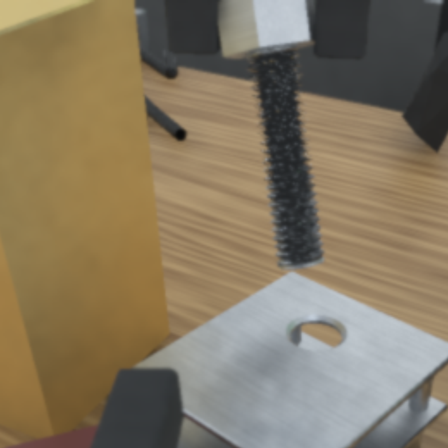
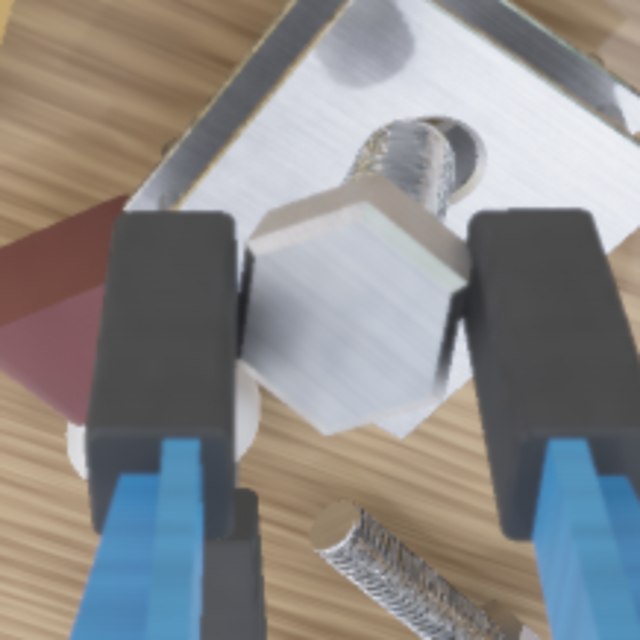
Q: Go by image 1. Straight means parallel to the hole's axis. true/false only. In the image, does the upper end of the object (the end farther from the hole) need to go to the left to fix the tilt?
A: false

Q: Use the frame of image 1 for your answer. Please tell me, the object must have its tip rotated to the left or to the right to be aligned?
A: To the left.

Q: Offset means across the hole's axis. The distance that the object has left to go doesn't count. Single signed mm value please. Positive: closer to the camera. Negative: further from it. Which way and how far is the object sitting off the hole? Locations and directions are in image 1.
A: -8.6

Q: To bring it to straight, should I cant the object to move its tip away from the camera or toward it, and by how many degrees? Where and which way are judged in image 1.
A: Tip away from the camera, 19°

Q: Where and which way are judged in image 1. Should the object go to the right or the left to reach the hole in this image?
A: The right

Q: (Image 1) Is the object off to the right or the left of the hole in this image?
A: The left
